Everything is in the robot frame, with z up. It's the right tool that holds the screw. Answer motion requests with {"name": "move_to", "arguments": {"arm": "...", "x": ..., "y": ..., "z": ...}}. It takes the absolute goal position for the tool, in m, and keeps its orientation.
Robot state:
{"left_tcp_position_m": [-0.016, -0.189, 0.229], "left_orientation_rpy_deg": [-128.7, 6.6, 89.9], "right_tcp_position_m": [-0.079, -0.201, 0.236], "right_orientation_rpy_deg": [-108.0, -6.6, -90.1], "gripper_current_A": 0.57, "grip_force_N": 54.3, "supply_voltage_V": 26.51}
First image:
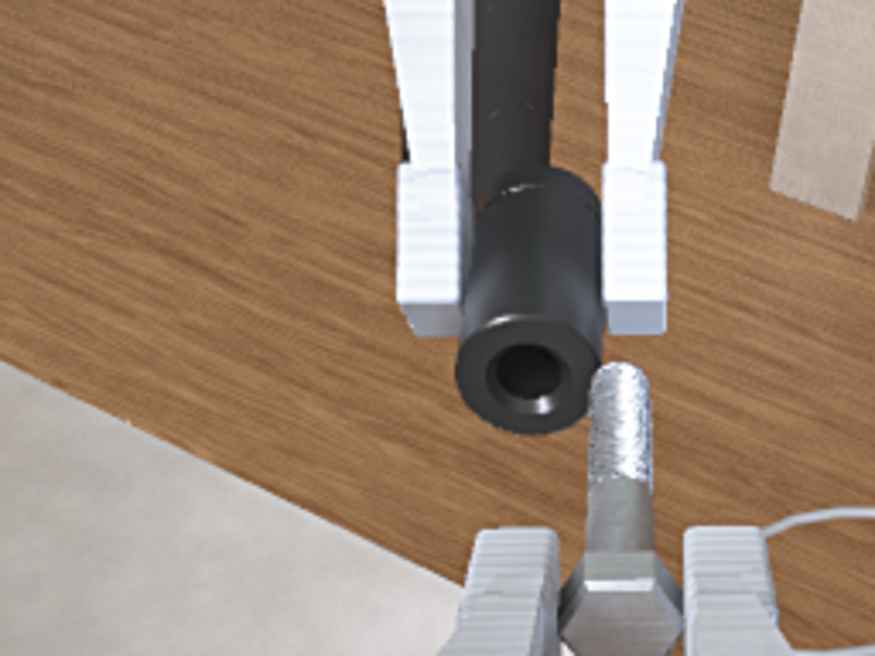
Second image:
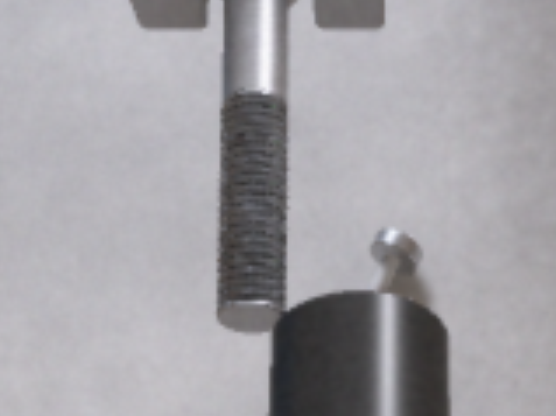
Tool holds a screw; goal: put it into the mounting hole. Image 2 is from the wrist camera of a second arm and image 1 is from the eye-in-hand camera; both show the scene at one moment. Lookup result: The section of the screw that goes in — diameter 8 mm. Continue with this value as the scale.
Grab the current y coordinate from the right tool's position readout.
-0.201
